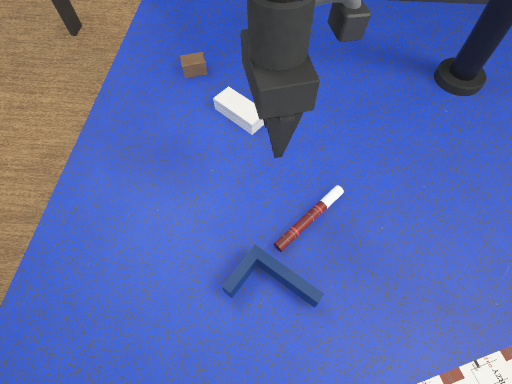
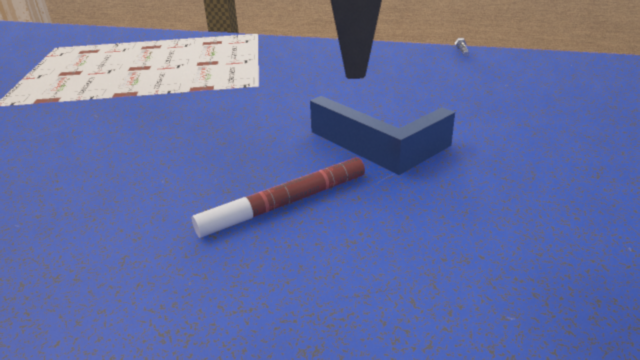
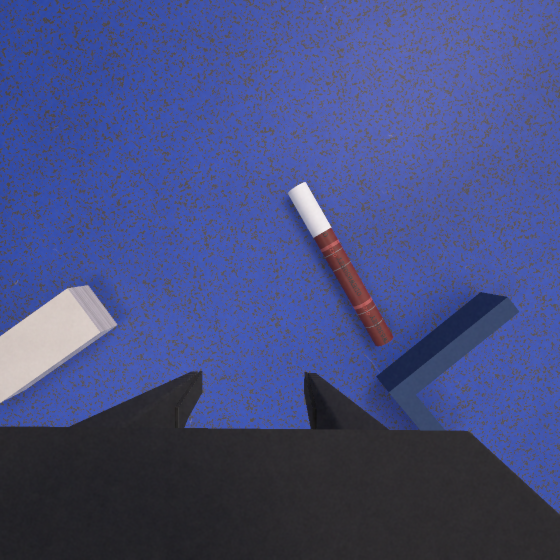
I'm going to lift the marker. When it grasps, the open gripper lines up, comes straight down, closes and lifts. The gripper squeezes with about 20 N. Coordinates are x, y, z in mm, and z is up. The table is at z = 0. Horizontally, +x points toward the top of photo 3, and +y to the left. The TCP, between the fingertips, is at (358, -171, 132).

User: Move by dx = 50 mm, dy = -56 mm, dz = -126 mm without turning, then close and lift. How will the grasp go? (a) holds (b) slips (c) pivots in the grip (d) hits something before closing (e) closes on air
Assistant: a

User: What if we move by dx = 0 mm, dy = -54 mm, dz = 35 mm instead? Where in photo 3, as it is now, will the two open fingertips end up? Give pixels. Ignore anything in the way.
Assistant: (341, 420) and (473, 421)

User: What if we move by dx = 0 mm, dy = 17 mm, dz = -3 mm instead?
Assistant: (166, 379) and (265, 380)

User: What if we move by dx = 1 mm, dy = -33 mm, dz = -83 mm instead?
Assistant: (278, 334) and (343, 335)

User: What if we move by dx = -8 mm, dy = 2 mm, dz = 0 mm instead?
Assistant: (199, 399) and (300, 400)

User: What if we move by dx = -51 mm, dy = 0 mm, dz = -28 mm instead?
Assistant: (216, 455) and (299, 456)

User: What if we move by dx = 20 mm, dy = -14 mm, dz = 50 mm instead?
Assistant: (210, 378) and (365, 380)
